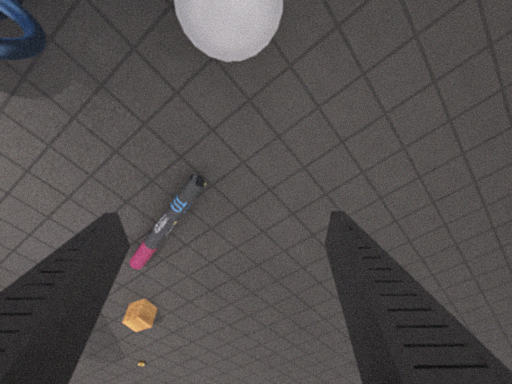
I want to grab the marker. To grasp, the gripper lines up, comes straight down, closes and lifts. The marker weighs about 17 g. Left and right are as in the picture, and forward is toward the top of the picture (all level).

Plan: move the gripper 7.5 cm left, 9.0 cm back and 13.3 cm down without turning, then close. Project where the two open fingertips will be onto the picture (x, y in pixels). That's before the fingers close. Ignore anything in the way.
[124, 203] and [205, 202]

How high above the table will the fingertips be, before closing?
0.6 cm

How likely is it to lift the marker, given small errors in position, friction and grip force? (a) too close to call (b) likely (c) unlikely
b

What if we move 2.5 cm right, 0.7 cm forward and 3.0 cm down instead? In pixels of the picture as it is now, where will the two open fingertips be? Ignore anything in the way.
[199, 173] and [368, 172]

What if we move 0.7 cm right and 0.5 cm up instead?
[137, 238] and [348, 237]
